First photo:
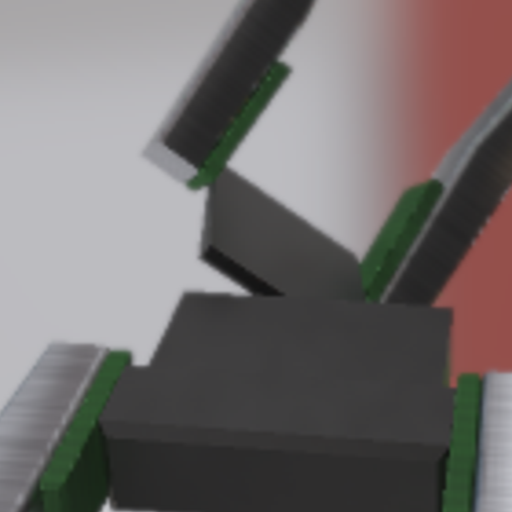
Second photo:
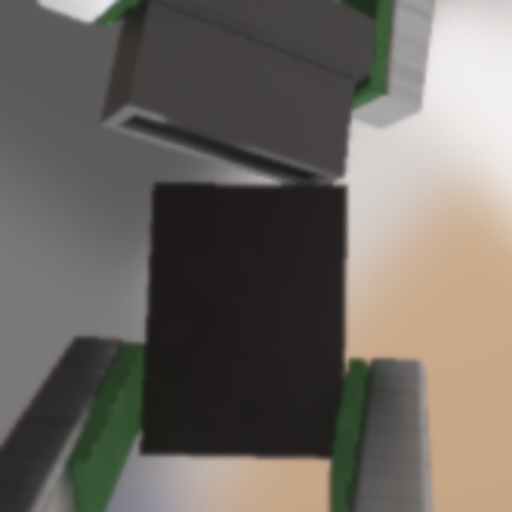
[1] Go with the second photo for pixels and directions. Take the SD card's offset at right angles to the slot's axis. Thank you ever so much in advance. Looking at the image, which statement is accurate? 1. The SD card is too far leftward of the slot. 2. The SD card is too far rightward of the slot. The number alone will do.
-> 2
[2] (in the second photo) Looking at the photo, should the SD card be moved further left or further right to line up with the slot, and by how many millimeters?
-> Further left, 3 mm
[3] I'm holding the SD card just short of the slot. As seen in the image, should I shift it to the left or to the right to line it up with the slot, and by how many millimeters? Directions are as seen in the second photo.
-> To the left, 3 mm
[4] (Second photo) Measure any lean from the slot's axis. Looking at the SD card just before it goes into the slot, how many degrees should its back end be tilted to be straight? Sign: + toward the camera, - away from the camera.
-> +16°
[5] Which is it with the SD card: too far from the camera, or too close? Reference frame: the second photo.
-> Too far from the camera, 2 mm.
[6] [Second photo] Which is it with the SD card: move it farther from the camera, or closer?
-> Move it closer to the camera, 2 mm.
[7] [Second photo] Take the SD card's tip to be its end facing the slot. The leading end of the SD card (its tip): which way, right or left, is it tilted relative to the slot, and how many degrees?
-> Left, 6°
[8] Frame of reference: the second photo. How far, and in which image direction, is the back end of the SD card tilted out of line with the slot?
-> 6° to the right
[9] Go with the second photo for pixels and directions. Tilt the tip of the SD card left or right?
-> Right
